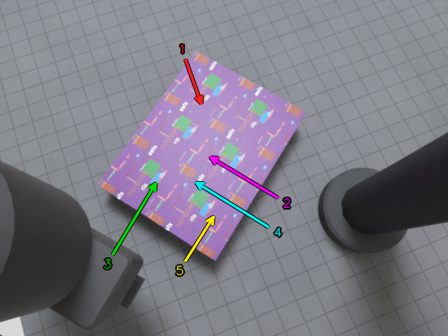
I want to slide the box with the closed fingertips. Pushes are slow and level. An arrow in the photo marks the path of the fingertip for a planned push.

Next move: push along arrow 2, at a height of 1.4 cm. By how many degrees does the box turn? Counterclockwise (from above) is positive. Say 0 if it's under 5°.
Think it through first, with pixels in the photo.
The push goes from (277, 197) to (210, 157).
In the photo, it goes mostly left.
The center of mass is at (205, 153).
The push's line passes through the center of mass.
Pushing left, through the center of mass, slides it with almost no turn.
Answer: 0
